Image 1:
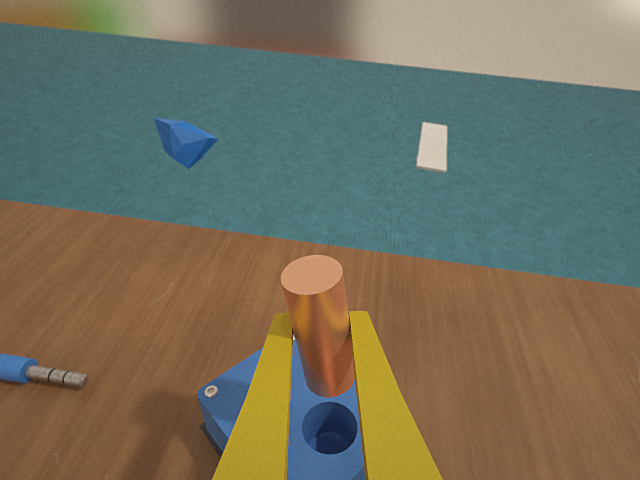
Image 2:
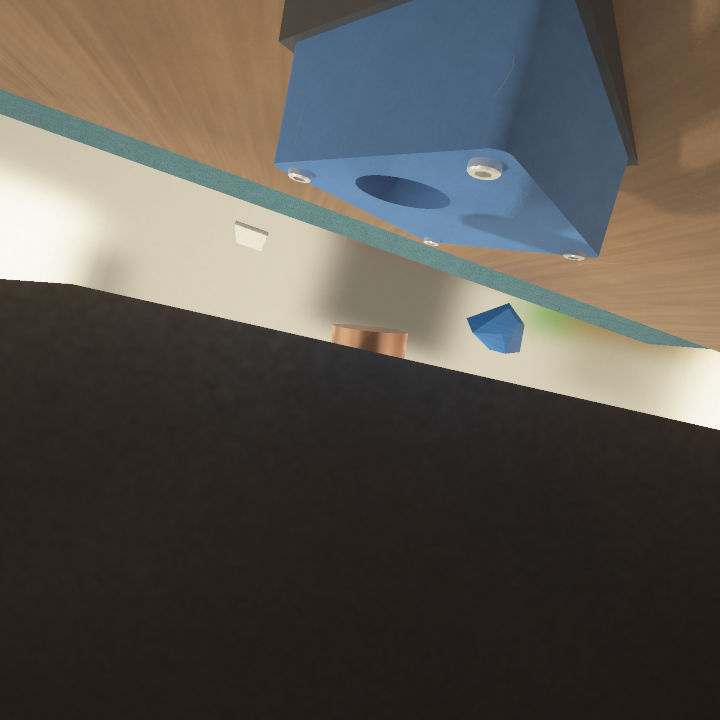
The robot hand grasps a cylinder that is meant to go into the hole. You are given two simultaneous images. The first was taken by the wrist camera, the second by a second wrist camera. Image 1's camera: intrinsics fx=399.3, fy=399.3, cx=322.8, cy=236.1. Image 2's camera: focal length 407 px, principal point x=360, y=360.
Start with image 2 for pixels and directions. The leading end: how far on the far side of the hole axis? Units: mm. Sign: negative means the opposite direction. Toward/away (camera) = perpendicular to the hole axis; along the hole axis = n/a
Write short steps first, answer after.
Image 2: leading end at x=370, y=328, hole at x=402, y=193
Image 1: leading end at x=330, y=374, hole at x=329, y=426
Let g be the gap along the axis, d the offset away from image 2's camera, and s the offset to the right in image 2
s ≈ -0.3 mm
In image 2 it looks 31.3 mm out along the axis: 0.97 g + 0.25 d = 31.3
In image 1 it looks 16.9 mm out along the axis: 0.52 g + 0.85 d - 0.06 s = 16.9
Solving: g = 32.2 mm, d = 0.1 mm
Answer: 0.1
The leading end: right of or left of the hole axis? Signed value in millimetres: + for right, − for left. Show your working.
Leading end at x=370, y=328, hole at x=402, y=193
Gap along the axis ≈ 32.3 mm
Pushed straight in, it lands at x=401, y=193
Its miss has a component of 1.2 px left
Scale that way ≈ 4.3 px/mm
Offset = 1.2 / 4.3 = 0.3 mm
Answer: -0.3
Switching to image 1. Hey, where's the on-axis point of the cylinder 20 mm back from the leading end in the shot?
x=323, y=336
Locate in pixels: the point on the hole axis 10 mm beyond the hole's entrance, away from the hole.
x=329, y=411
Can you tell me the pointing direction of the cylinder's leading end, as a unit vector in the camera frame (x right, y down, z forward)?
[0.13, 0.83, 0.55]
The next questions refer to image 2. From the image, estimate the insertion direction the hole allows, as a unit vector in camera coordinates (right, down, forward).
[0.22, -0.96, -0.14]
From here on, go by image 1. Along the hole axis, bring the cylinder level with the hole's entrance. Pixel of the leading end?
x=330, y=426
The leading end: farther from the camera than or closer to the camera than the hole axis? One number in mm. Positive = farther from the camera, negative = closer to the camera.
0.2
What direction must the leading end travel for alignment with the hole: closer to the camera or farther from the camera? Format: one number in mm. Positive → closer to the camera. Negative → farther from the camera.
0.2
